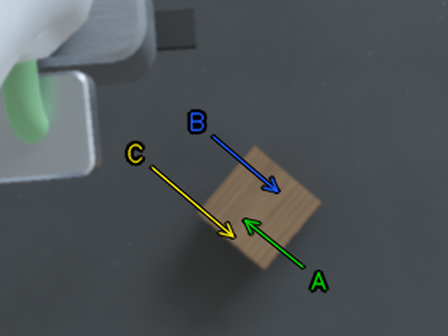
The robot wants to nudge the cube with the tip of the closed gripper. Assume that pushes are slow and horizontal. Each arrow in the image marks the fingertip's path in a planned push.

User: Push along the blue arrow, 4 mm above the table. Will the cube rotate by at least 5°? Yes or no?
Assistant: Yes
